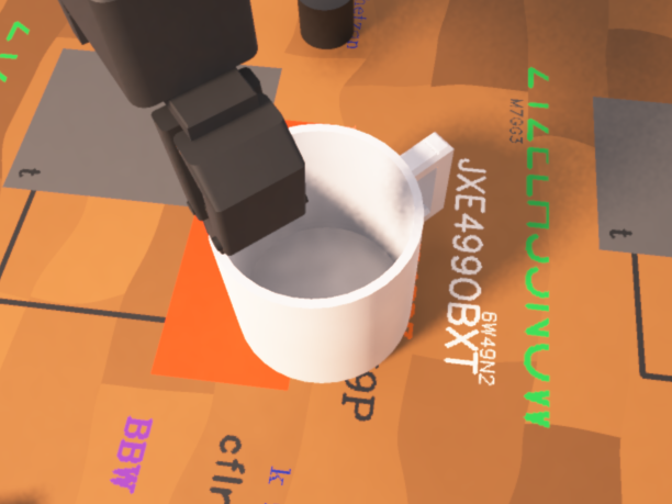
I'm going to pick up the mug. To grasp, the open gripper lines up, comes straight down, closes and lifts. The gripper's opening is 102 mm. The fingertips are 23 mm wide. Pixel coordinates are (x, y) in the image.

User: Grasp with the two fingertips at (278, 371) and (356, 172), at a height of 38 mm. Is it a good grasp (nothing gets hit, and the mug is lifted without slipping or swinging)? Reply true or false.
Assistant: true
